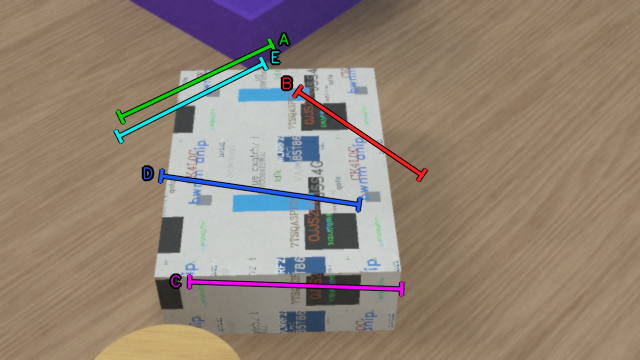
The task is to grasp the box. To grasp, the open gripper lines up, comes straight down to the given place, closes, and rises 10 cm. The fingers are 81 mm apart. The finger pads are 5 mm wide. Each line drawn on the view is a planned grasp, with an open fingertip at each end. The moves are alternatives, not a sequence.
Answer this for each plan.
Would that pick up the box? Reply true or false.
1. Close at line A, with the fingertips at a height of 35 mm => false
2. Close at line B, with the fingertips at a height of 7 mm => false
